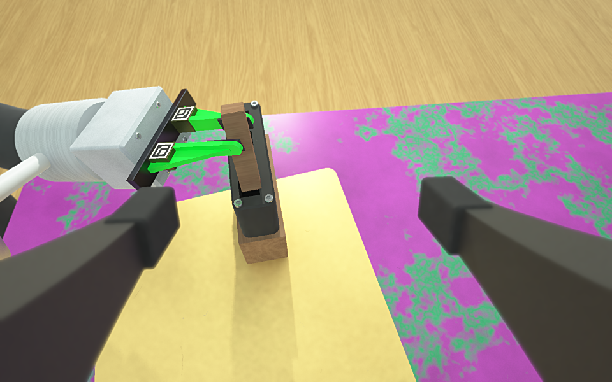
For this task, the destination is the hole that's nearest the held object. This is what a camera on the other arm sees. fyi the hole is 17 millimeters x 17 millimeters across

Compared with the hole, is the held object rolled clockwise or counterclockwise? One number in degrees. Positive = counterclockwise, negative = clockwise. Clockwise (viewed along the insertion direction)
1
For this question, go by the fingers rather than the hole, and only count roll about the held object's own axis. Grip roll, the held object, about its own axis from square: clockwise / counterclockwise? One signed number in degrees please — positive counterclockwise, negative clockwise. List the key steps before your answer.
Across its tip, its midline runs from (242, 186) to (260, 183)
Square in the fingers, that would run from (242, 184) to (259, 185)
So it's rolled about 24° counterclockwise
Answer: 24
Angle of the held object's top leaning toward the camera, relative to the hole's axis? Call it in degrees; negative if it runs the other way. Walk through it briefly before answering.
Tip at (251, 184)
50 mm back along its center line: (238, 131)
If it were straight, that would be at (242, 146)
The difference has a component of 18.4 px away from the camera
At about 1.07 px/mm, that's 18.4 / 1.07 = 17.2 mm
Its top leans asin(17.2 / 50) = 20° that way, so its tip points toward the camera
Answer: -20
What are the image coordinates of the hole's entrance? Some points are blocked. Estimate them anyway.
(248, 187)
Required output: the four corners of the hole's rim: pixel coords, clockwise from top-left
(237, 180), (257, 177), (260, 194), (239, 198)
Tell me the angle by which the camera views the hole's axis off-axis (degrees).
33°
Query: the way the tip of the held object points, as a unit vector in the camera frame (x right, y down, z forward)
[0.10, 0.77, 0.63]
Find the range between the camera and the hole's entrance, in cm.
29.2 cm
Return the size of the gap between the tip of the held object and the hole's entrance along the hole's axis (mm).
2.9 mm
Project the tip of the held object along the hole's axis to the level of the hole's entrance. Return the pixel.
(251, 186)
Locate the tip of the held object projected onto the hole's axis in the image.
(248, 185)
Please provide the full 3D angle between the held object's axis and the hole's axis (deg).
20°
